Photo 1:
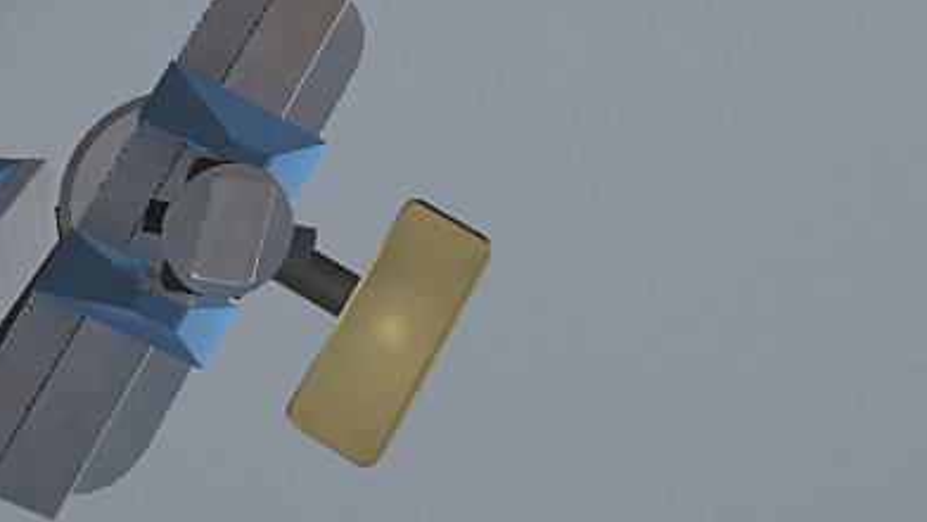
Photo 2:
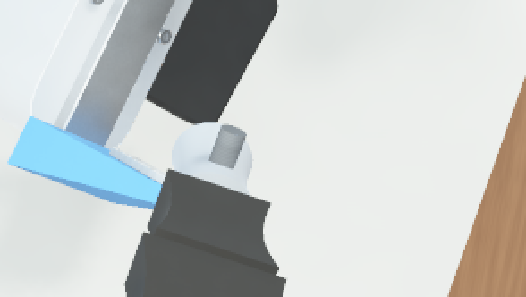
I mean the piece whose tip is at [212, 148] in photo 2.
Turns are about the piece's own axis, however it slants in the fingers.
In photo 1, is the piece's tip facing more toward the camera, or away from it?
toward

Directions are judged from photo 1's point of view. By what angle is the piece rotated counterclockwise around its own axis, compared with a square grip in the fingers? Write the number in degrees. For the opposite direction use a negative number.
+15

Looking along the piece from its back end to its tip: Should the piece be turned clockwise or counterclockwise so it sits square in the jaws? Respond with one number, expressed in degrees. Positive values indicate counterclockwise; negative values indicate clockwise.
+15

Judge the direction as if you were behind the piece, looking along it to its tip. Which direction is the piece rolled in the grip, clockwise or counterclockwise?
clockwise

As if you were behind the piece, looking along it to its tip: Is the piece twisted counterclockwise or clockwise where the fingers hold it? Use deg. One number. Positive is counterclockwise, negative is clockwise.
-15
